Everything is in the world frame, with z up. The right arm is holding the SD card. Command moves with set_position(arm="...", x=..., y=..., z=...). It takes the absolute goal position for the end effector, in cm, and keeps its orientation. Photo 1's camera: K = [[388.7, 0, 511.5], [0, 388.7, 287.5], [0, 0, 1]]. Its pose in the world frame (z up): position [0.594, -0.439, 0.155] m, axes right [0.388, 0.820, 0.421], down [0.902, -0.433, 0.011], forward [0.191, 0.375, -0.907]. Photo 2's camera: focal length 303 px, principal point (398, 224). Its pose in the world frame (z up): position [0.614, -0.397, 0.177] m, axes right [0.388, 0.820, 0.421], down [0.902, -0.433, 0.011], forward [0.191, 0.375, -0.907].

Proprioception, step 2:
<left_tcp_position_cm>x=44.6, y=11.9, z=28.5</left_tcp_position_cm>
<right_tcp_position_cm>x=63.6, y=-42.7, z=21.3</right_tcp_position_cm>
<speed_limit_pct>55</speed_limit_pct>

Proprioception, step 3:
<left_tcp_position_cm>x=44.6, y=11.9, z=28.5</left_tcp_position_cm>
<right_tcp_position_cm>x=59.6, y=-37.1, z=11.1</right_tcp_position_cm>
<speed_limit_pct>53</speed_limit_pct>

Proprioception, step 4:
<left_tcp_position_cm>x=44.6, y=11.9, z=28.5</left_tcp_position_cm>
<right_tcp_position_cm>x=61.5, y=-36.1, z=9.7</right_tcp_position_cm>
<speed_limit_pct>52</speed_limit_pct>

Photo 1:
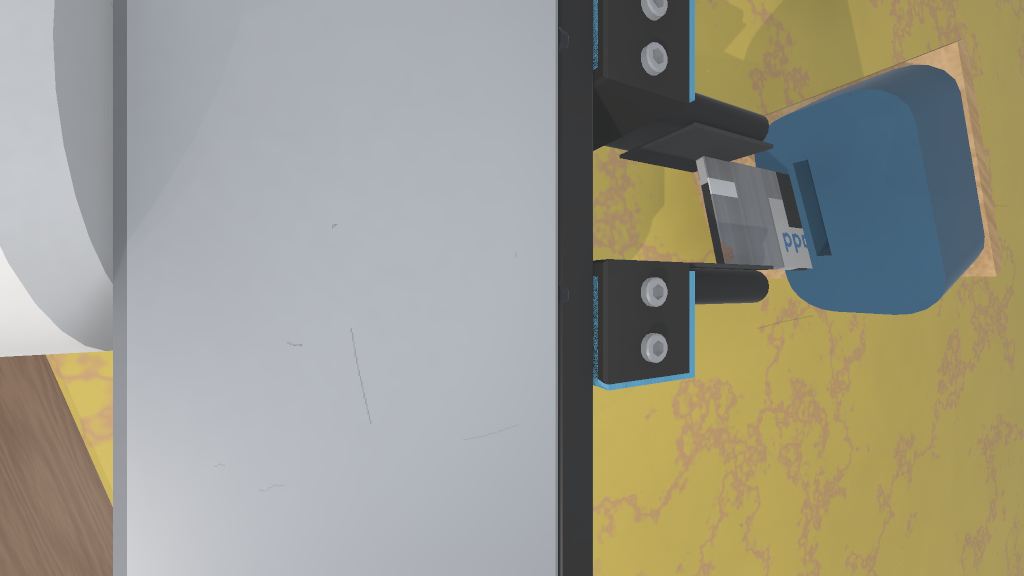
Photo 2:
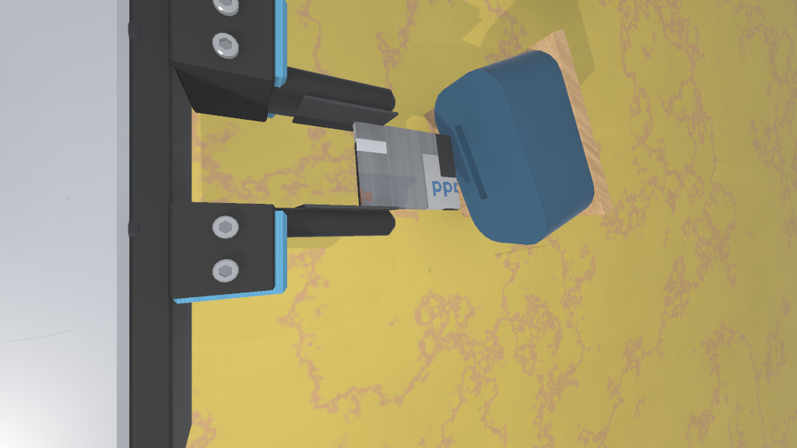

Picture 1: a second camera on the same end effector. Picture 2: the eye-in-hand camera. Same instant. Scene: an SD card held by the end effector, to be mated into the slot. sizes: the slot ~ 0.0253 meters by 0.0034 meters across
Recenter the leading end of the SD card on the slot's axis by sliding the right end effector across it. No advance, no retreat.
set_position(arm="right", x=61.5, y=-36.1, z=9.7)
